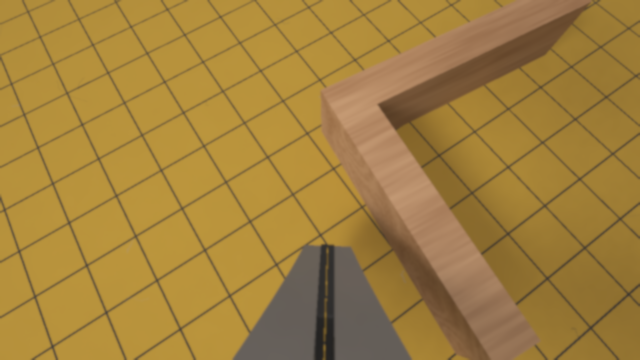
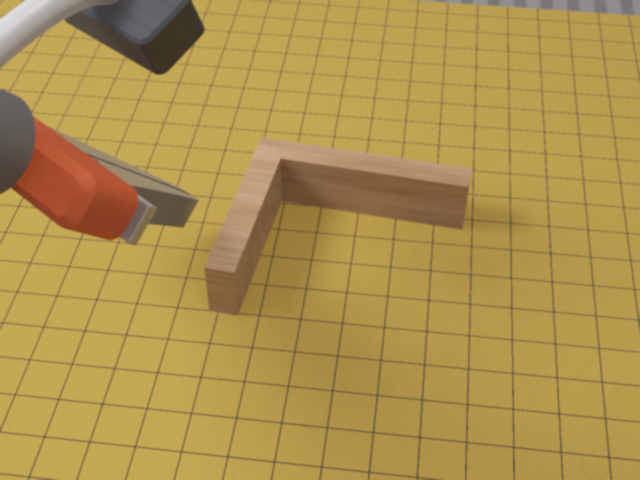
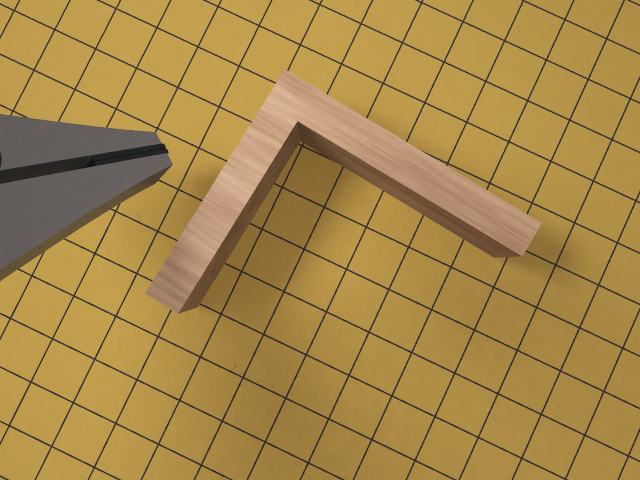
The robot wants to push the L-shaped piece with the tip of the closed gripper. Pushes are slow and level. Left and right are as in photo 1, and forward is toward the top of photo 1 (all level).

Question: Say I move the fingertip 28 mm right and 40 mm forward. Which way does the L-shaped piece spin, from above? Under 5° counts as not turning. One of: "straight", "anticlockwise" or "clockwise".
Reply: straight

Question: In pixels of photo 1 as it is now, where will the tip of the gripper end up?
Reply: [401, 155]

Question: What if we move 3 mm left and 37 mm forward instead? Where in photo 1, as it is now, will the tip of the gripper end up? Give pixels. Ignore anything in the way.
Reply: [319, 162]

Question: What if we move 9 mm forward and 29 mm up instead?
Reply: [327, 218]

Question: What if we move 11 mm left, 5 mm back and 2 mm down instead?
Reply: [294, 279]

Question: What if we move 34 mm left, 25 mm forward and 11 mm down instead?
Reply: [238, 203]

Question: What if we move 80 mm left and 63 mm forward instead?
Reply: [126, 103]

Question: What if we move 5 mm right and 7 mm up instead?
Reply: [344, 262]

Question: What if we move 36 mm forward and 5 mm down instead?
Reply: [326, 169]
